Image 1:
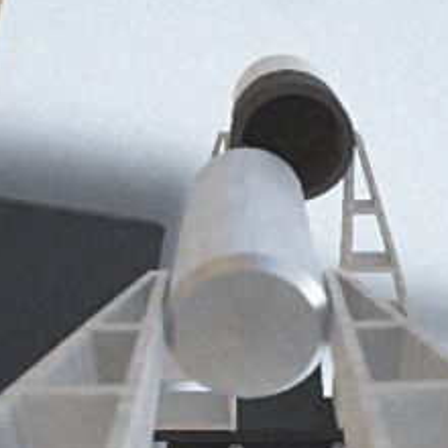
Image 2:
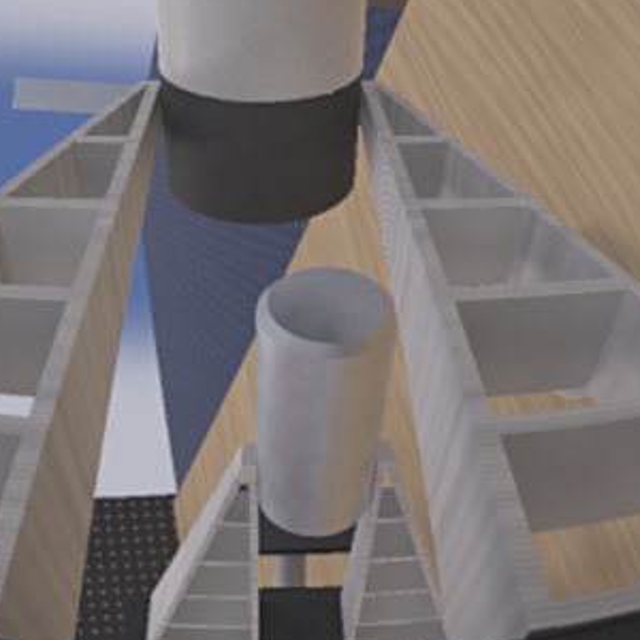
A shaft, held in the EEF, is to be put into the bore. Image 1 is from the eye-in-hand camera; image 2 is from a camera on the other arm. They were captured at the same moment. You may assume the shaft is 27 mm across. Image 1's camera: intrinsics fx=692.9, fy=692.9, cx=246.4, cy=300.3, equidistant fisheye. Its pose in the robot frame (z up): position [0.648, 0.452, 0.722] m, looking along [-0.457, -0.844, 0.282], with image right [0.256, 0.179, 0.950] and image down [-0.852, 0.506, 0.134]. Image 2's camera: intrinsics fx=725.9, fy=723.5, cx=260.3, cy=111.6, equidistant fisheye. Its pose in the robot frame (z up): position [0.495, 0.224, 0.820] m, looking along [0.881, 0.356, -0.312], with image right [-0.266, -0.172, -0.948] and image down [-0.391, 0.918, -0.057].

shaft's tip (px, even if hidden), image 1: [245, 200]
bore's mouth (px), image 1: [292, 144]
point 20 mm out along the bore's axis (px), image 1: [298, 166]
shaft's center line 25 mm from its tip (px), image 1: [246, 242]
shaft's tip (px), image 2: [328, 302]
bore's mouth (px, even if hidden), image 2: [260, 175]
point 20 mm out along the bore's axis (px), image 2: [260, 265]
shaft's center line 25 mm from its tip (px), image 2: [322, 393]
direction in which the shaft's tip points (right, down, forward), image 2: [0.00, -0.91, -0.41]
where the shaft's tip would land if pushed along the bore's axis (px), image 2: [335, 196]
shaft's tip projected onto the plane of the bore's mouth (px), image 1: [245, 170]
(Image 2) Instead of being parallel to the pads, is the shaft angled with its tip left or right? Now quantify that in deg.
0.0°
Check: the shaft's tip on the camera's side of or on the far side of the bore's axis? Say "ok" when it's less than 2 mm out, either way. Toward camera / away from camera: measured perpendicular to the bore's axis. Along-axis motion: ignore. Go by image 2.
camera's side
